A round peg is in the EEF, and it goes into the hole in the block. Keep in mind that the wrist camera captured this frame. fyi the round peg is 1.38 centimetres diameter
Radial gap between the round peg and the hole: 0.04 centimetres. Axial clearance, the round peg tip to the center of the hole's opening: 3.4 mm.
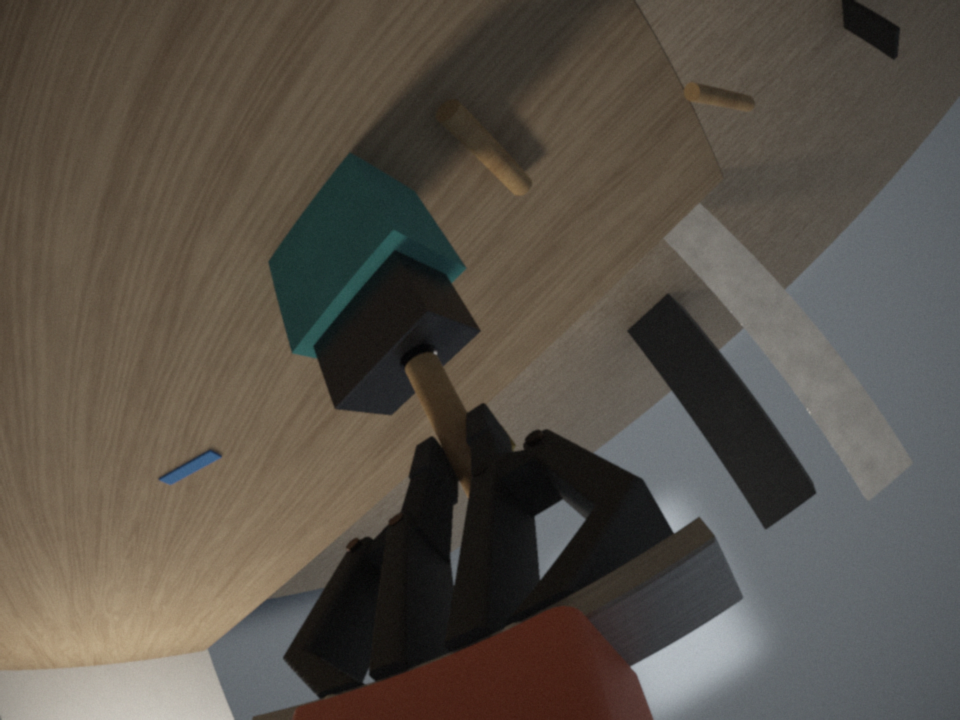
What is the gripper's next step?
It's lined up and straight, so guide it straight in.
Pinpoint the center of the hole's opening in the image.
(418, 357)
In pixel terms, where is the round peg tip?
(421, 364)
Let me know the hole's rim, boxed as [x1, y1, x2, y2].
[401, 345, 435, 369]
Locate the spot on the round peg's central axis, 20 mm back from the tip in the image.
(442, 405)
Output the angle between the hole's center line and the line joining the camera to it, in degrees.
58
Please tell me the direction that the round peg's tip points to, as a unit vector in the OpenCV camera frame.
[-0.45, -0.76, 0.47]
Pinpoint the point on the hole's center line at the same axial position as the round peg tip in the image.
(421, 364)
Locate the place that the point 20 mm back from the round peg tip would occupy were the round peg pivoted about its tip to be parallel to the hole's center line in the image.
(442, 405)
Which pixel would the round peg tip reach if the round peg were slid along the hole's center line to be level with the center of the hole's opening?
(418, 357)
